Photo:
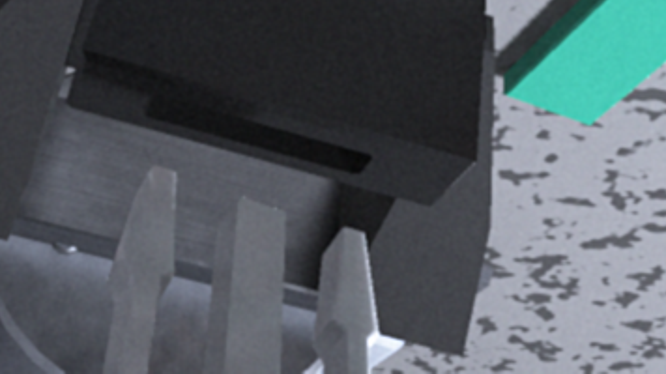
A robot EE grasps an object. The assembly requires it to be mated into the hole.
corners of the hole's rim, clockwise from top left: (149, 92), (375, 155), (358, 175), (140, 115)
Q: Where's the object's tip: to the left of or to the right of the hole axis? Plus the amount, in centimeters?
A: right, 0.11 cm
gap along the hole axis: 1.27 cm
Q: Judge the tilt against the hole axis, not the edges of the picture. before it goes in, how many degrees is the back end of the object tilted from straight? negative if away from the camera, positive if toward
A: +18°
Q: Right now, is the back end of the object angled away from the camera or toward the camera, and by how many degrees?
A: Toward the camera, 18 degrees
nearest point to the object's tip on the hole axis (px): (236, 240)
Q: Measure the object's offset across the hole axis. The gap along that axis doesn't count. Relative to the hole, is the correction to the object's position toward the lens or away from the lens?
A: Away from the lens
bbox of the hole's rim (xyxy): [140, 92, 375, 175]
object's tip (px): (251, 216)
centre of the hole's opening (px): (257, 135)
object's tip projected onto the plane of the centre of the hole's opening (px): (273, 108)
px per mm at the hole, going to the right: 8.7
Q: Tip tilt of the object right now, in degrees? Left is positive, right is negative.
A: +6°
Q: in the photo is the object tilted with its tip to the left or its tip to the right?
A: left
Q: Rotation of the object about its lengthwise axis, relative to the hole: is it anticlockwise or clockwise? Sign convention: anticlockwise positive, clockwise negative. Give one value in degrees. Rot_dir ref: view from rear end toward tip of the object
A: -7
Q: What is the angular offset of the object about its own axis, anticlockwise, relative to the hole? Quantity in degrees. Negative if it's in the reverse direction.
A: -7
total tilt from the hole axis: 19°
